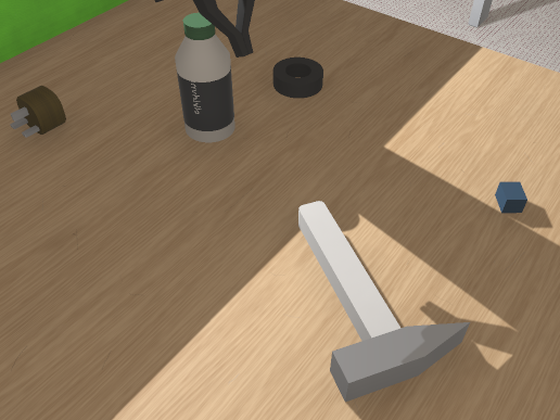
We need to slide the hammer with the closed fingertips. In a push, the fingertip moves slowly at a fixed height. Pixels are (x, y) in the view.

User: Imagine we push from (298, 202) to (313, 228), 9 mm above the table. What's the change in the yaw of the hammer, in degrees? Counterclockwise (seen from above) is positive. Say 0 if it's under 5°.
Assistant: 0
